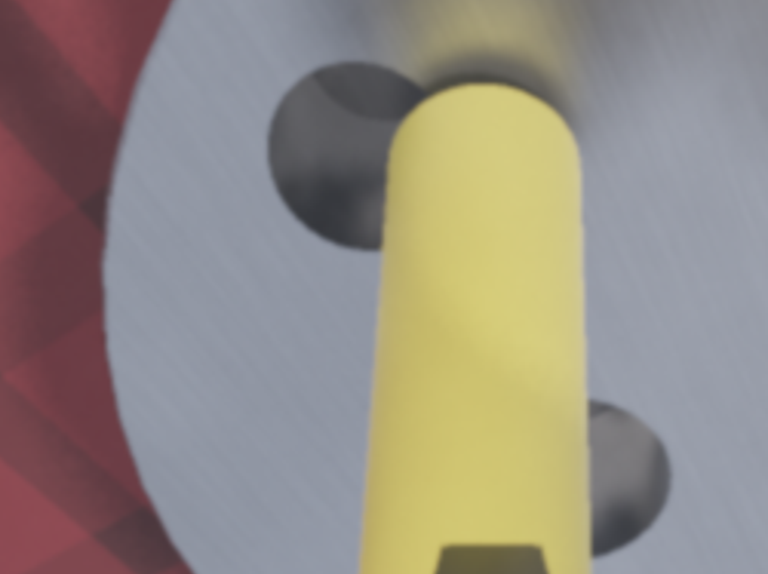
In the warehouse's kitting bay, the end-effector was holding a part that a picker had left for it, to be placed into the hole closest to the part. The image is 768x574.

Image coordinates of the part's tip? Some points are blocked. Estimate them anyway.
(484, 173)
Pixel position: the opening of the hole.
(362, 162)
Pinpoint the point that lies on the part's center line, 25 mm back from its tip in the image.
(481, 312)
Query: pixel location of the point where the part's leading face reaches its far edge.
(473, 248)
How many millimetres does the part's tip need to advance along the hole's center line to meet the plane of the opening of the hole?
3.1 mm
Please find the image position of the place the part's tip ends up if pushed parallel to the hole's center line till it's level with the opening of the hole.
(484, 162)
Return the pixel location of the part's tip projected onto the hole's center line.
(360, 173)
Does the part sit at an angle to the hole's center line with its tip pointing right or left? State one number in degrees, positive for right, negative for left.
-1
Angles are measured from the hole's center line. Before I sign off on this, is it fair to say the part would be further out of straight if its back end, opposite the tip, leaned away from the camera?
Yes
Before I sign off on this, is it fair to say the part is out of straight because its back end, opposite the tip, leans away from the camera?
Yes
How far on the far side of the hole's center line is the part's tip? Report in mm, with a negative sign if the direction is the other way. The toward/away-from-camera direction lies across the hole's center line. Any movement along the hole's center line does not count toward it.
-2.2
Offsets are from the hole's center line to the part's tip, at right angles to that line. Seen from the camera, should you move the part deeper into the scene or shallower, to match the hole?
Deeper
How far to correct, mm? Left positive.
16.5 mm
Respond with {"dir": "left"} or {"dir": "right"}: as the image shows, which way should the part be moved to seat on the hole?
{"dir": "left"}
